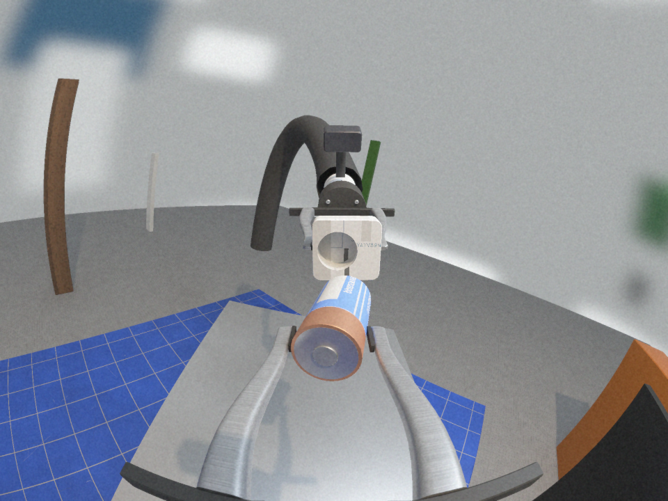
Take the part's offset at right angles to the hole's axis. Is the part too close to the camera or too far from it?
Too far
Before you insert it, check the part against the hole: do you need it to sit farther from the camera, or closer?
Closer
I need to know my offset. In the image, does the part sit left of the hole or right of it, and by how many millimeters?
Right of it, 3.2 mm
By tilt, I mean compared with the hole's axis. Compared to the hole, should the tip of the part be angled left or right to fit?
Left.
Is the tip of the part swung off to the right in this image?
Yes.
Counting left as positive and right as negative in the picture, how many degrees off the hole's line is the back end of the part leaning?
11°
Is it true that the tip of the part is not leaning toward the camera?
Yes
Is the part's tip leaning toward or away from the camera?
It's leaning away from the camera.
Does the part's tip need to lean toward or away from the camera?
It needs to lean toward the camera.
